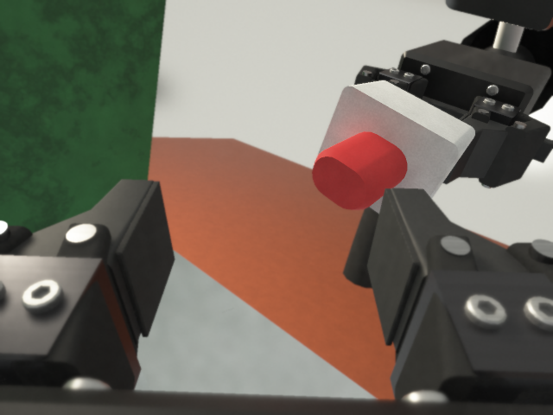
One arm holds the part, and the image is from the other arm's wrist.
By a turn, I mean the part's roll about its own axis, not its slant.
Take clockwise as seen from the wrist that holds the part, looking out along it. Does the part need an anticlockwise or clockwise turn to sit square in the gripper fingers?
Clockwise

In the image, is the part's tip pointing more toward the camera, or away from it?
Toward
